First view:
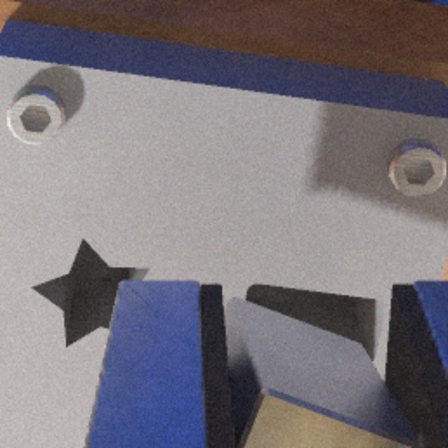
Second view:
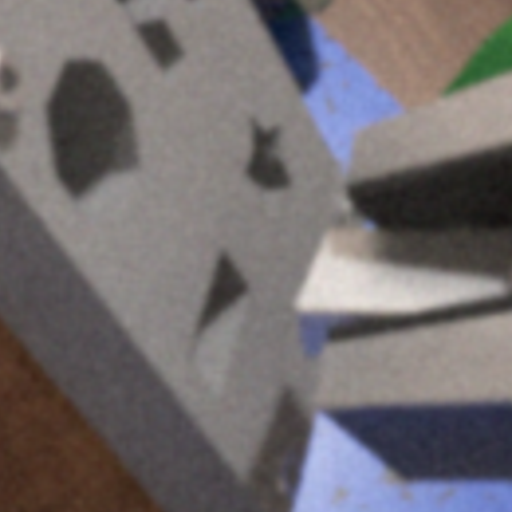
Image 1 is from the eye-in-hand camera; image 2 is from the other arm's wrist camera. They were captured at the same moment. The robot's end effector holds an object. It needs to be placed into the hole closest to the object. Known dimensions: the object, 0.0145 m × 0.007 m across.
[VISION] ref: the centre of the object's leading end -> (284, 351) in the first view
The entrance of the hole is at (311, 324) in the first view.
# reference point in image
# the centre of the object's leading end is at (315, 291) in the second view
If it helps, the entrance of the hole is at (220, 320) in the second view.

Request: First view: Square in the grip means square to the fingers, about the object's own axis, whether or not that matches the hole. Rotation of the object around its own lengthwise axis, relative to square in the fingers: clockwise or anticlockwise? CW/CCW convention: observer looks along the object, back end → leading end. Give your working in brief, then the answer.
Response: Across its leading end, its midline runs from (220, 327) to (348, 375)
Square in the fingers, that would run from (215, 353) to (352, 349)
So it's rolled about 22° clockwise
Answer: Clockwise
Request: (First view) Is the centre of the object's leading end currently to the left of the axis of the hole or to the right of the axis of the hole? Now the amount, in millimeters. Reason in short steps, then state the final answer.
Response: Leading end at (284, 351), hole at (311, 324)
Gap along the axis ≈ 9.3 mm
Pushed straight in, it lands at (273, 301)
Its miss has a component of 31.7 px to the left
Scale that way ≈ 9.25 px/mm
Offset = 31.7 / 9.25 = 3.4 mm
Answer: 3.4 mm left
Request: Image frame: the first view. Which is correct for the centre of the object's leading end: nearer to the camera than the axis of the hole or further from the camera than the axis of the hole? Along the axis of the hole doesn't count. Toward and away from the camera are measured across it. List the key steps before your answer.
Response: The first view: leading end at (284, 351), hole at (311, 324)
The second view: leading end at (315, 291), hole at (220, 320)
Let g be the gap along the axis, d the offset away from the first view's camera, and s the offset to the right in the first view
s ≈ -3.4 mm
In the first view it looks 1.8 mm out along the axis: 0.54 g + 0.84 d + 0.02 s = 1.8
In the second view it looks 10.3 mm out along the axis: 0.88 g - 0.45 d - 0.14 s = 10.3
Solving: g = 9.3 mm, d = -3.7 mm
Answer: Nearer
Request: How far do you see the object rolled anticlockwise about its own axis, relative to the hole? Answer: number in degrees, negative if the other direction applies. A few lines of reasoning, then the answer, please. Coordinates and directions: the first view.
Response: Across its leading end, its midline runs from (220, 327) to (348, 375)
Matched to the hole, that would run from (216, 343) to (352, 359)
So it's rolled about 13° clockwise
Answer: -13
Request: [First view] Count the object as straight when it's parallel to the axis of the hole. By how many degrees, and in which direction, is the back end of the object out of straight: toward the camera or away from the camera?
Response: 9°, toward the camera
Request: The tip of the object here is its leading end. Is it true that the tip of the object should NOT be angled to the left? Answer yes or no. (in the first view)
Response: yes
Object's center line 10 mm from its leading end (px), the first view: (304, 398)
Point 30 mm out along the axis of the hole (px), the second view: (496, 293)
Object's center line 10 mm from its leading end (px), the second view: (408, 293)
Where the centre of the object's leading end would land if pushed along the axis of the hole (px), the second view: (238, 300)
